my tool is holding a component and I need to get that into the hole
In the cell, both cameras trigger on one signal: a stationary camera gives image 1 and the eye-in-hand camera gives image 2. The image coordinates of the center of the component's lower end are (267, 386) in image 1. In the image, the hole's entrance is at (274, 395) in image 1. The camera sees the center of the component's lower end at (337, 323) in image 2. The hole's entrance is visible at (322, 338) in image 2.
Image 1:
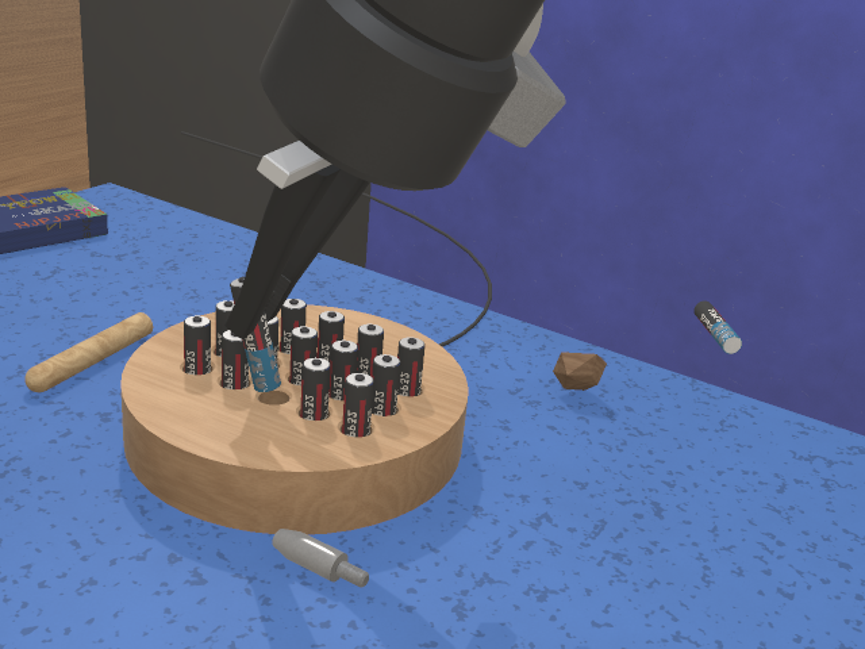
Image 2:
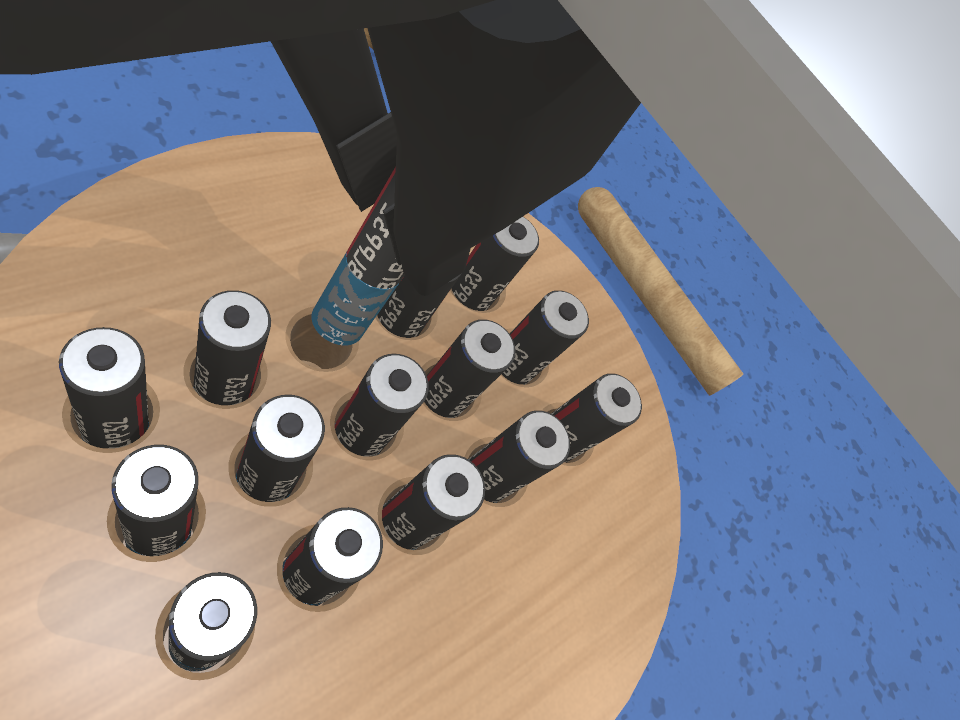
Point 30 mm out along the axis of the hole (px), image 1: (275, 326)
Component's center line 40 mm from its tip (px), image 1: (245, 291)
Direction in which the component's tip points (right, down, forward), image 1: [0.14, 0.91, 0.39]
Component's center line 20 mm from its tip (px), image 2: (379, 256)
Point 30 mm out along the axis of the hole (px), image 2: (359, 254)
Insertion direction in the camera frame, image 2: [-0.38, 0.42, 0.82]
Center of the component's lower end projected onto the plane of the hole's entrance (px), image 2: (333, 331)
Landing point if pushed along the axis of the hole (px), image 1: (267, 394)
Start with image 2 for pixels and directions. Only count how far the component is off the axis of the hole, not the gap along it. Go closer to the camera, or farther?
Closer.
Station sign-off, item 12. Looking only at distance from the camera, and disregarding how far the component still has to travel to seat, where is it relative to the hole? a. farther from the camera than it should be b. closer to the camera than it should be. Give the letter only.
a
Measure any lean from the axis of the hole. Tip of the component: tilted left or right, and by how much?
Left by 5°
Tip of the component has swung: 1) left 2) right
1
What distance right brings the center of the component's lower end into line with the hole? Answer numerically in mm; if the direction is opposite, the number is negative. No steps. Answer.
-1
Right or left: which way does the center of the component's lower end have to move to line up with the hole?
Left
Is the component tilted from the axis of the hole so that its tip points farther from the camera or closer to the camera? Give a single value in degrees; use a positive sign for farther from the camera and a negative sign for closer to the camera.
-12
